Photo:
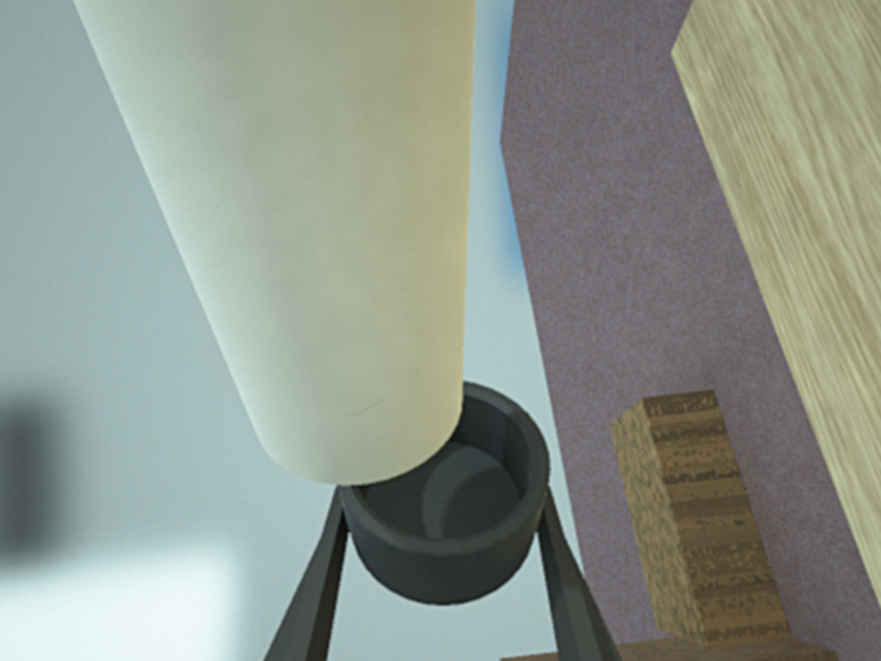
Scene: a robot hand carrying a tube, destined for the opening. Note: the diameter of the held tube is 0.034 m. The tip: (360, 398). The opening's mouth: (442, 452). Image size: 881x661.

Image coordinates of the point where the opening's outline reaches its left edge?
(353, 460)
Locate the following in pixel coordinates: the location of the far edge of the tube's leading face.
(360, 334)
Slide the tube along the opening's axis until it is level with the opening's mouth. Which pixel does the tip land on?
(373, 474)
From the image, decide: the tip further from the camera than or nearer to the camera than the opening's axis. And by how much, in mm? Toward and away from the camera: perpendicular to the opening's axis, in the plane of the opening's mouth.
3.7 mm nearer
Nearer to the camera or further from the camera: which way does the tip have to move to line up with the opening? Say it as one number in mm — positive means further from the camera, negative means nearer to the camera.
3.7
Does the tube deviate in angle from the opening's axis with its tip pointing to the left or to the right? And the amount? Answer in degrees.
0.2° right
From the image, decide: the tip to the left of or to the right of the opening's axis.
left
